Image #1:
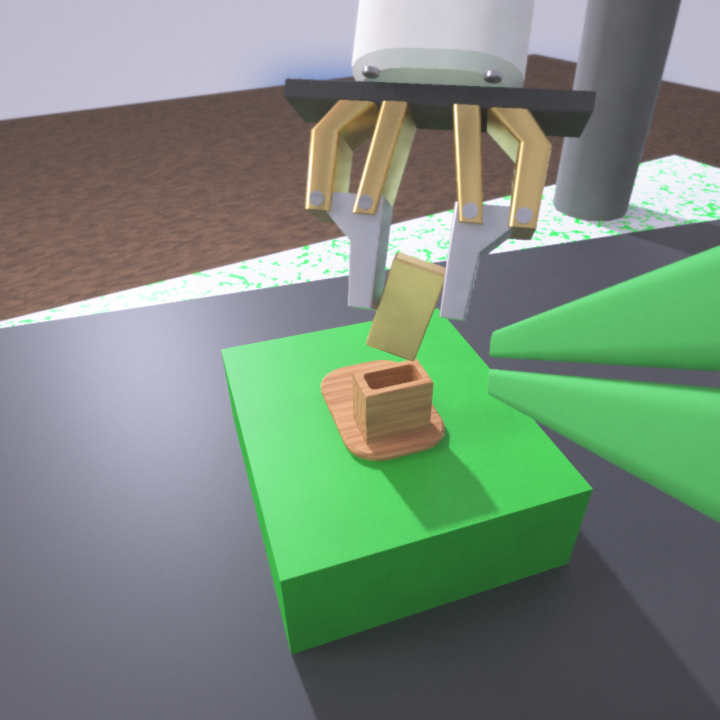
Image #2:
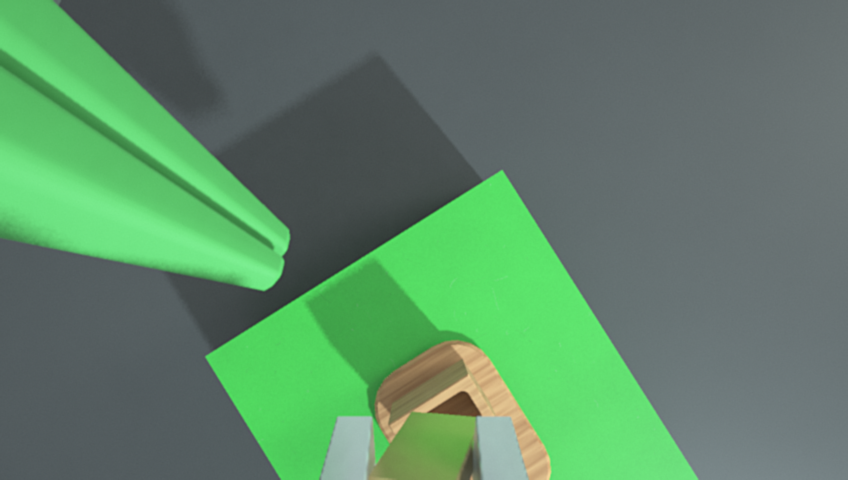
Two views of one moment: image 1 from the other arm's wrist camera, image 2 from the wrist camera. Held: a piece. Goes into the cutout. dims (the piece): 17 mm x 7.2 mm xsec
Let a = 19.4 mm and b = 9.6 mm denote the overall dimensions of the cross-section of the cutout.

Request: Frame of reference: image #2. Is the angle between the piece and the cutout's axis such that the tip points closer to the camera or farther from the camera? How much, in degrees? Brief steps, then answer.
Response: Tip at (446, 427)
20 mm back along its center line: (425, 470)
If it were straight, that would be at (450, 458)
The difference has a component of 10.6 px farther from the camera
At about 5.02 px/mm, that's 10.6 / 5.02 = 2.1 mm
Its rear end leans asin(2.1 / 20) = 6° that way, so its tip points closer to the camera
Answer: closer, 6°
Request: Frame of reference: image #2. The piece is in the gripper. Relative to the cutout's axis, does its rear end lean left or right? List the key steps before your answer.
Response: Tip at (446, 427)
20 mm back along its center line: (425, 470)
If it were straight, that would be at (450, 458)
The difference has a component of 26.2 px left
At about 4.98 px/mm, that's 26.2 / 4.98 = 5.3 mm
Its rear end leans asin(5.3 / 20) = 15° that way, so its tip points right
Answer: left
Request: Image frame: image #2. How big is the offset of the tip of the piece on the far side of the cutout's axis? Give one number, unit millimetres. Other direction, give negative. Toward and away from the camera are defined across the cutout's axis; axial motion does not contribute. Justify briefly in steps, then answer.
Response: Image #2: tip at (446, 427), cutout at (443, 423)
Image #1: tip at (391, 349), cutout at (392, 376)
Let g be the gap along the axis, d the offset away from image #2's camera, and s the offset to the right in image #2
s ≈ 0.6 mm
In image #2 it looks 0.9 mm out along the axis: 0.28 g + 0.96 d - 0.01 s = 0.9
In image #1 it looks 8.9 mm out along the axis: 0.79 g + 0.61 d + 0.03 s = 8.9
Solving: g = 13.6 mm, d = -3.0 mm
Answer: -3.0
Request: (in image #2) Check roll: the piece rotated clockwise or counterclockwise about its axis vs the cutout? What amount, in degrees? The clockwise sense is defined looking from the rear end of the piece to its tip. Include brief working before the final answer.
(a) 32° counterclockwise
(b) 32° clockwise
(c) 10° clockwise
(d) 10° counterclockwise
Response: Across its tip, its midline runs from (414, 424) to (479, 430)
Matched to the cutout, that would run from (419, 441) to (473, 413)
So it's rolled about 32° clockwise
Answer: b
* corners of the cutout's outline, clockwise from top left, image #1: (361, 374), (413, 363), (423, 378), (370, 390)
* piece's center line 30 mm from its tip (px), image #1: (419, 268)
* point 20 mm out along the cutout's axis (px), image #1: (394, 328)
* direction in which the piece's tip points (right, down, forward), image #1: [-0.27, 0.82, 0.51]
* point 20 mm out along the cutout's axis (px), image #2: (446, 450)
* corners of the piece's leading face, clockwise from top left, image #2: (414, 413), (478, 419), (479, 442), (414, 436)
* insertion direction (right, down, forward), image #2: [0.00, 0.02, 1.00]
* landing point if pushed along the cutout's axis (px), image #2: (444, 411)
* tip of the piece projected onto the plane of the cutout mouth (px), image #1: (390, 381)
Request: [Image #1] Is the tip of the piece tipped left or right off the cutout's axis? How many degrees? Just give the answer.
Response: left, 16°
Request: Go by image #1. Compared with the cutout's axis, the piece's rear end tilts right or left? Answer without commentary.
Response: right
